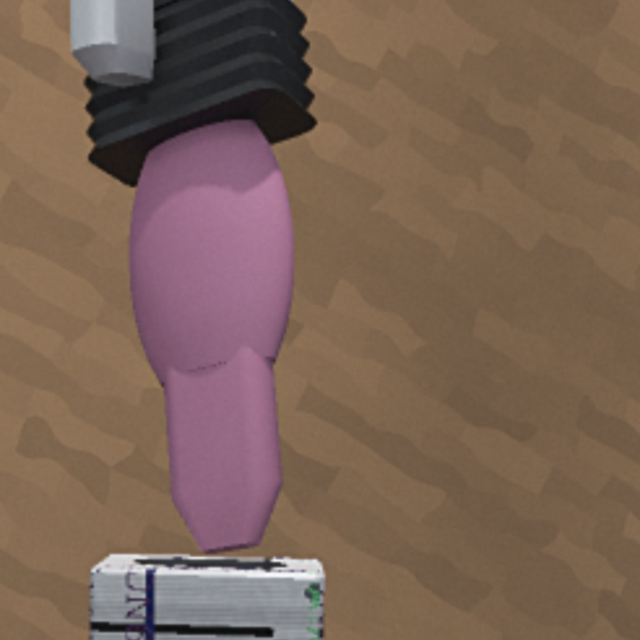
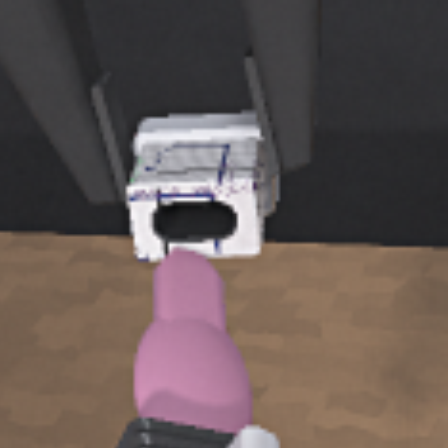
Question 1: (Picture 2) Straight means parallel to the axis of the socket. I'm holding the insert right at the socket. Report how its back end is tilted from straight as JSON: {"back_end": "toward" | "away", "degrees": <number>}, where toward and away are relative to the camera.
{"back_end": "away", "degrees": 13}

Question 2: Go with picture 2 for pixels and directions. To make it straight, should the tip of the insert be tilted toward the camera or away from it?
The tip should be tilted 13° away from the camera.

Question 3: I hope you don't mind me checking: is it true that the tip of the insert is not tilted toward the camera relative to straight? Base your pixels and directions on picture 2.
No

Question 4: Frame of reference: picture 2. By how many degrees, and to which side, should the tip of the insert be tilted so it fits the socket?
10° to the right

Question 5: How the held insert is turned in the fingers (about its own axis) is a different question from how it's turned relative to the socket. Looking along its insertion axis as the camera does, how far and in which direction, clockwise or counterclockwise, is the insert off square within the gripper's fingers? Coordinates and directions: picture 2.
It's 12° counterclockwise off square in the fingers.

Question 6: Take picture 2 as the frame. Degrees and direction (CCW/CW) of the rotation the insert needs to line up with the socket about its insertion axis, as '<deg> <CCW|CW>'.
27 CCW

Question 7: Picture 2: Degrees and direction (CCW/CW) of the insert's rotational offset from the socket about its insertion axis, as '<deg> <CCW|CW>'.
27 CW

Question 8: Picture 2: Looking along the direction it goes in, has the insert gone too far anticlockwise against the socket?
No

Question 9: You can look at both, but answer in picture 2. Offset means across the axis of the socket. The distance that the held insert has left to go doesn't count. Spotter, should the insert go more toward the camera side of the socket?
Yes
